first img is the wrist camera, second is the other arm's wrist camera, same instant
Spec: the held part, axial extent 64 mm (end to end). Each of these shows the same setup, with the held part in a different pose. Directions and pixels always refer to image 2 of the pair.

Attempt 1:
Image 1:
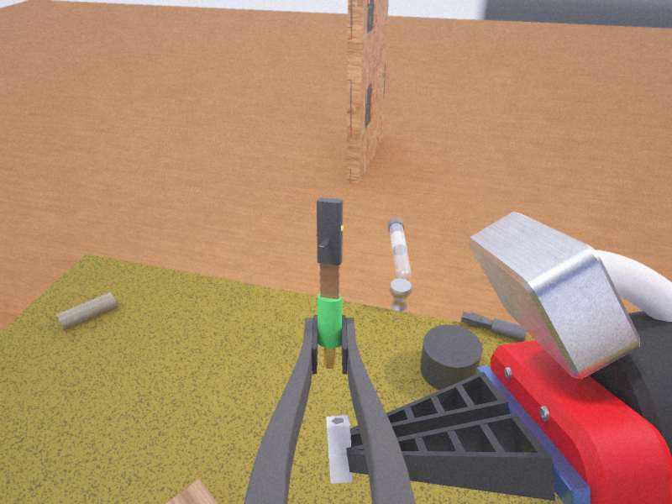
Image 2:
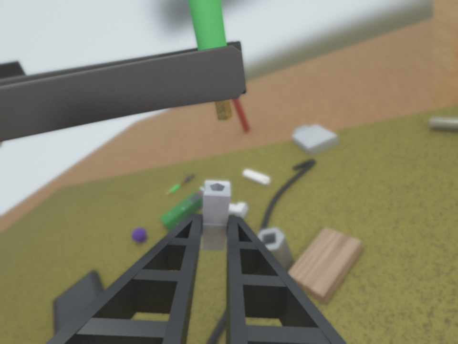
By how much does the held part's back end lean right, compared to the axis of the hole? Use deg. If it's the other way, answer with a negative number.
-13
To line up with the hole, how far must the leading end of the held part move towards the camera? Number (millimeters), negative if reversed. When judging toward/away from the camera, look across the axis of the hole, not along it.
1.7
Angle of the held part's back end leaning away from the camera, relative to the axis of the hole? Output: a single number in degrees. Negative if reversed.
-3

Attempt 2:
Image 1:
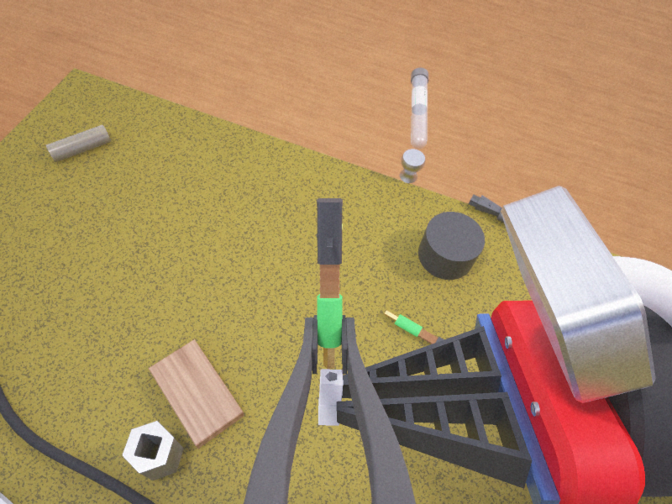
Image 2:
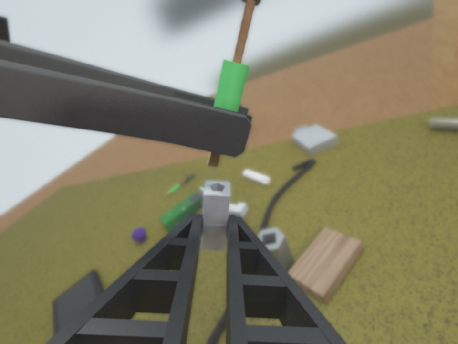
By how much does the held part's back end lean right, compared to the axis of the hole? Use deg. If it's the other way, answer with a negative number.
9
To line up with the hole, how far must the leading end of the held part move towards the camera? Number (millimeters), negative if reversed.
1.2
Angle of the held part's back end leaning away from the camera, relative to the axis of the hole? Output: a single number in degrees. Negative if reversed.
3

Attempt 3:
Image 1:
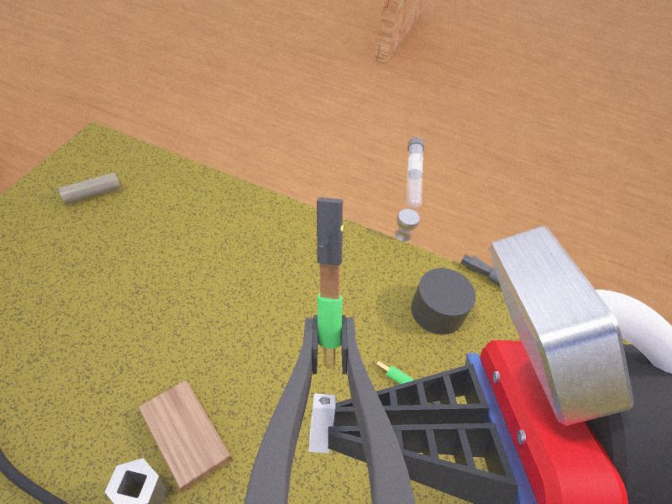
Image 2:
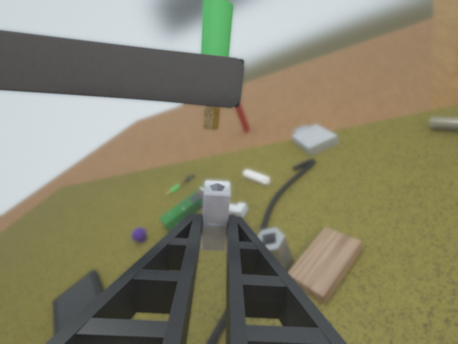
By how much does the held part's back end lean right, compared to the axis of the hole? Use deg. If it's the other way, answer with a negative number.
1
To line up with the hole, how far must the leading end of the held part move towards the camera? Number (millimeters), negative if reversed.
-0.1
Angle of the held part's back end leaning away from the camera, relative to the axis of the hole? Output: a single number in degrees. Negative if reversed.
6

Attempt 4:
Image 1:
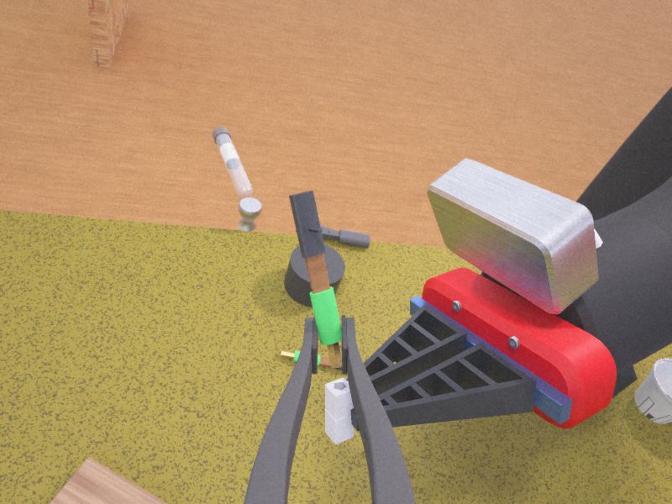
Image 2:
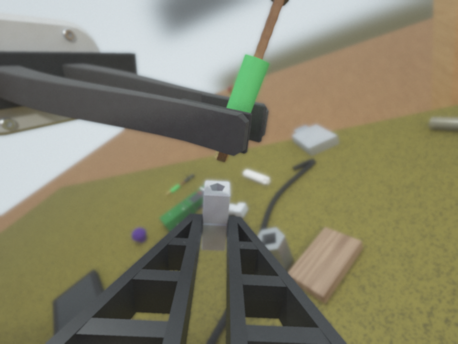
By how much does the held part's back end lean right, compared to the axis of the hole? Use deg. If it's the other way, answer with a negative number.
15
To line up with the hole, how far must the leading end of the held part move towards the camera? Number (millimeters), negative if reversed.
1.0
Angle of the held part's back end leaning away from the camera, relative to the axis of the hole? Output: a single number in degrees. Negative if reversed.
5
